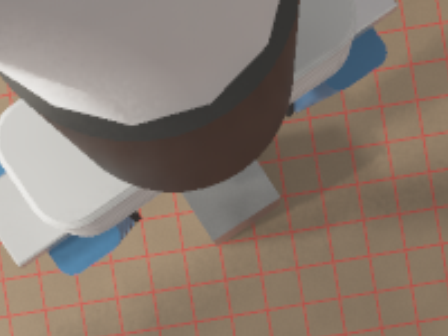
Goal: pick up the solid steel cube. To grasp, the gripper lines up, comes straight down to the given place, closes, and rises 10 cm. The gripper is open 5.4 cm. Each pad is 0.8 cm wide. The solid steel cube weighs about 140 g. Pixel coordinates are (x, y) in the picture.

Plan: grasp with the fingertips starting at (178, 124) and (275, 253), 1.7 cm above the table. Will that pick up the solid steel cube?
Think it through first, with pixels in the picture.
Way in: clear.
The fingers overlap it by 0.9 cm from their tips.
Width at the pads: 2.6 cm
Once gripped, the pads press on it head-on.
Weight: about 140 g
Center of mass: (226, 190), 0.0 cm horizontally from the middle of where it's gripped
The pads can hold that.
Answer: Yes.
